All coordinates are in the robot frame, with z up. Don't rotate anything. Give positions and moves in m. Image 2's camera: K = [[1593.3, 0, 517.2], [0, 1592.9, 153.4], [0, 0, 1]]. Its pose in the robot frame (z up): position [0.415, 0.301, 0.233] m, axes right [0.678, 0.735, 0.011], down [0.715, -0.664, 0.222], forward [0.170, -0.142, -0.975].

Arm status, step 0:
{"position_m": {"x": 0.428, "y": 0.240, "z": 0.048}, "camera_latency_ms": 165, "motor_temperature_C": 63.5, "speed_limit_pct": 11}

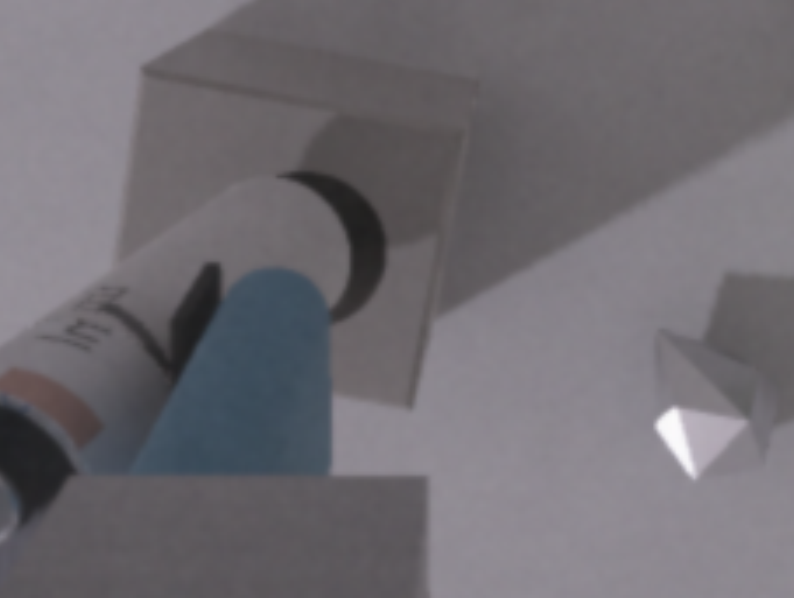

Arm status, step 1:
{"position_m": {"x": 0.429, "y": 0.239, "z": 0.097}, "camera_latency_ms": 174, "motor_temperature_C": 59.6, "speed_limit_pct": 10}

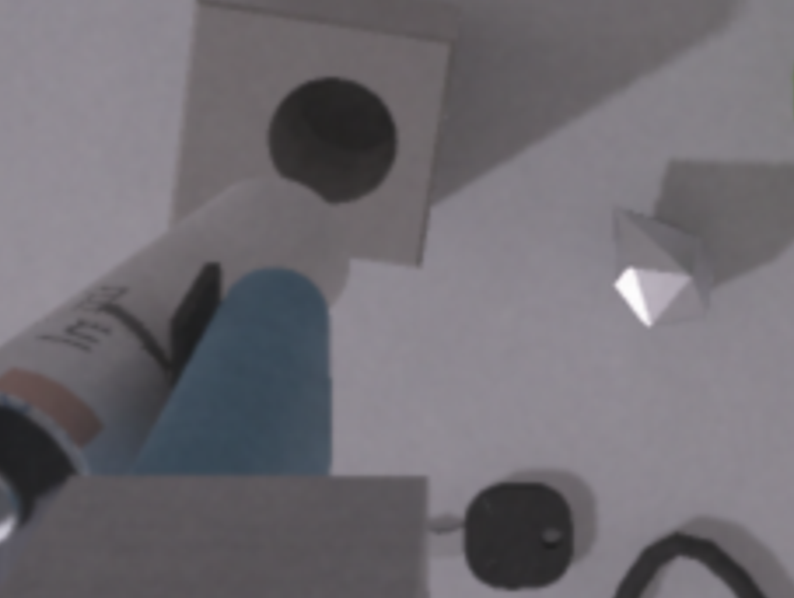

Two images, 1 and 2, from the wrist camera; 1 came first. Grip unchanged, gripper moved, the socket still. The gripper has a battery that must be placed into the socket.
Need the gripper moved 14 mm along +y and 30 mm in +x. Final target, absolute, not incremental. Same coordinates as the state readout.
{"x": 0.459, "y": 0.253, "z": 0.097}

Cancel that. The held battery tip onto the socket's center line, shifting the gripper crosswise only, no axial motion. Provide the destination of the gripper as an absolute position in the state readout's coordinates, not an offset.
{"x": 0.429, "y": 0.240, "z": 0.097}
